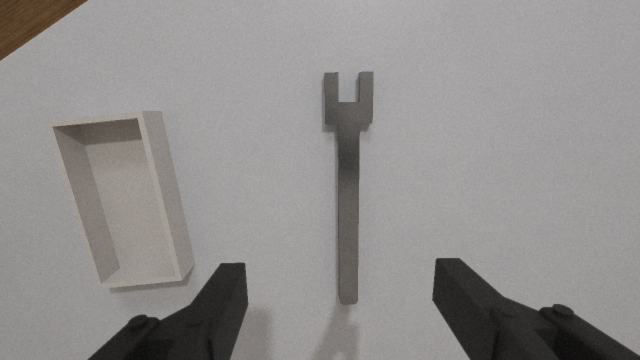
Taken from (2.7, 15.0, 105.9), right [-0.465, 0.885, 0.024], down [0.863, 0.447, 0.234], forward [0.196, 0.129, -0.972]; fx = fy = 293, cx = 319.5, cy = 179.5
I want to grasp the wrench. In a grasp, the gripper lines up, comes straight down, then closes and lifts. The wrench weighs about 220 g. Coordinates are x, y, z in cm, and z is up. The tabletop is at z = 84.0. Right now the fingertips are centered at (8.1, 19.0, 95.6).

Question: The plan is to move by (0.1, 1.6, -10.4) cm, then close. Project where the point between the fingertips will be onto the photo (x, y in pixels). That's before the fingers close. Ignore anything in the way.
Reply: (345, 212)

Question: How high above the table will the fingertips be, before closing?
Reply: 1.2 cm

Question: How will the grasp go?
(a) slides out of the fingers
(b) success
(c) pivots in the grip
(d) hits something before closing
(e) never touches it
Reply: e

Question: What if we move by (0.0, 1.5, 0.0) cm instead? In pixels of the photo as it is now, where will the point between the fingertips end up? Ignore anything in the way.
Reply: (374, 297)

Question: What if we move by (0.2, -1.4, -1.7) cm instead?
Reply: (307, 250)

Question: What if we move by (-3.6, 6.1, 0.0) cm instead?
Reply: (518, 270)
